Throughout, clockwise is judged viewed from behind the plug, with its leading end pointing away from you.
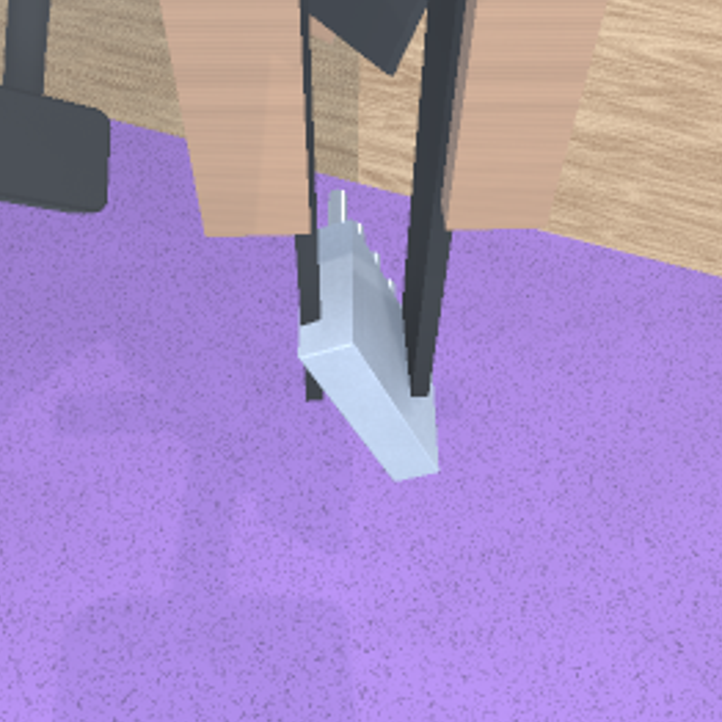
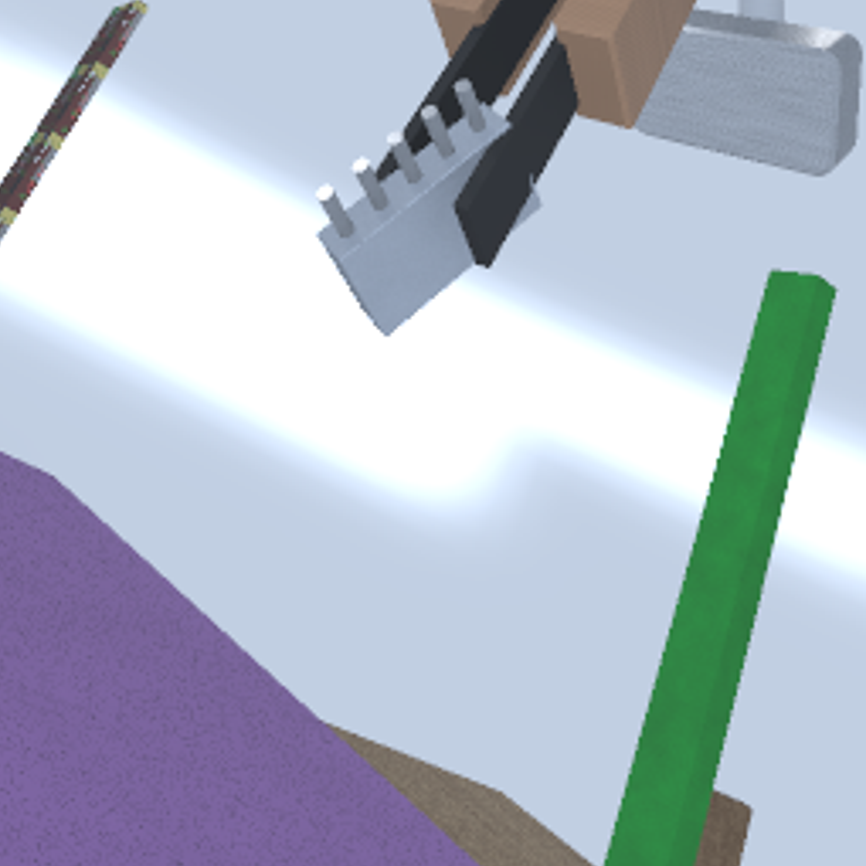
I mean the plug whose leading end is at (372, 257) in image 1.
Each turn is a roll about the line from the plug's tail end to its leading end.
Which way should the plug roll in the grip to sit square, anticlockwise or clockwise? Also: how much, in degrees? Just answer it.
clockwise, 23°
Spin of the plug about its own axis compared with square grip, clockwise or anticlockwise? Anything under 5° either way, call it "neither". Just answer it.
anticlockwise
